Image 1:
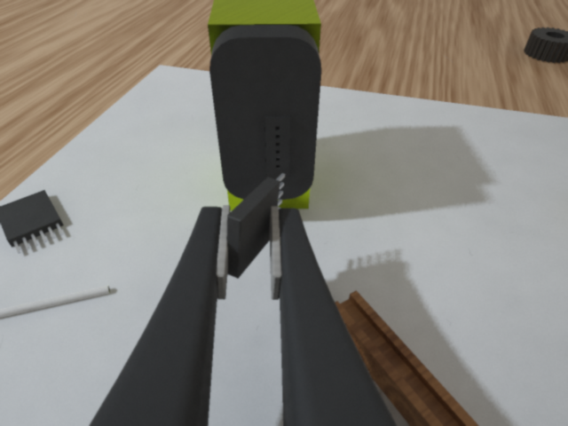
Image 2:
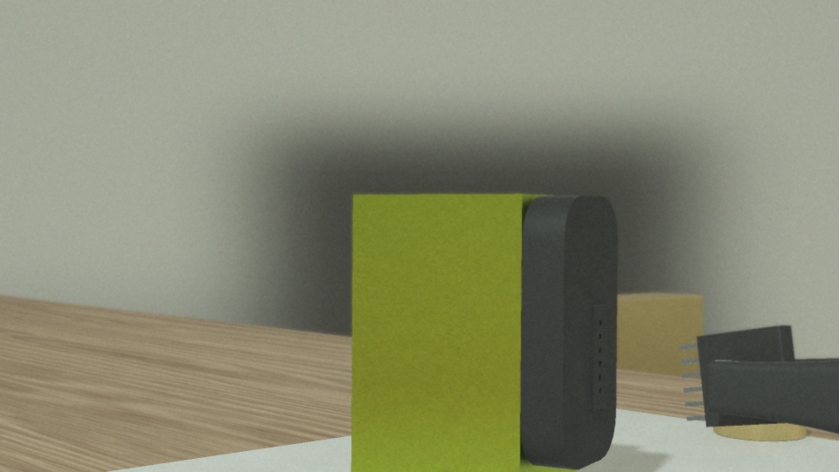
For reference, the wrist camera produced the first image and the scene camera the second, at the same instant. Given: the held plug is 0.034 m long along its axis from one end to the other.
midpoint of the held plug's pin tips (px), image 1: (281, 196)
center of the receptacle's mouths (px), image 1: (277, 148)
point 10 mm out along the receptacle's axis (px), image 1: (278, 164)
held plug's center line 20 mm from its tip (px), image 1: (254, 225)
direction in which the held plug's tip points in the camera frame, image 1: [0.41, -0.48, 0.77]
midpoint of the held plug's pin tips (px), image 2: (684, 383)
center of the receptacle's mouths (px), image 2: (600, 357)
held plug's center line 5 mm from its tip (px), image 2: (699, 381)
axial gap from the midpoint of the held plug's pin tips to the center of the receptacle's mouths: 0.022 m
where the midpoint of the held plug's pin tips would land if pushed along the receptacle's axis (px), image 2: (600, 377)
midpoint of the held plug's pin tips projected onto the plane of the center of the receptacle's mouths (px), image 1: (278, 159)

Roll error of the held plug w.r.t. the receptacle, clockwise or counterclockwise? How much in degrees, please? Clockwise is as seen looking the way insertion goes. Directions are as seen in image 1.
4 deg clockwise

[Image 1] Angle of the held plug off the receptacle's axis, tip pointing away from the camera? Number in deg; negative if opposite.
13

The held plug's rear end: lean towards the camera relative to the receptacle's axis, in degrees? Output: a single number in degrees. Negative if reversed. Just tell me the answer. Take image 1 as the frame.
13

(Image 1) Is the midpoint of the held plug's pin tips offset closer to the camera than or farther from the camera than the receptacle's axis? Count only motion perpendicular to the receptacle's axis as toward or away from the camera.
farther

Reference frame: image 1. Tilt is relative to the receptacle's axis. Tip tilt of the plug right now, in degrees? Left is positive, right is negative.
-26°

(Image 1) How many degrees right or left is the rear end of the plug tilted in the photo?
26° left.

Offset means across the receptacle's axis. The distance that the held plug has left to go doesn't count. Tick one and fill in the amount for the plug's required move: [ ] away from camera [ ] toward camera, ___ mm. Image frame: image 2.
Toward camera, 1 mm

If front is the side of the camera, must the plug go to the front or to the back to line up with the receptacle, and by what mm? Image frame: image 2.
To the front, 1 mm.
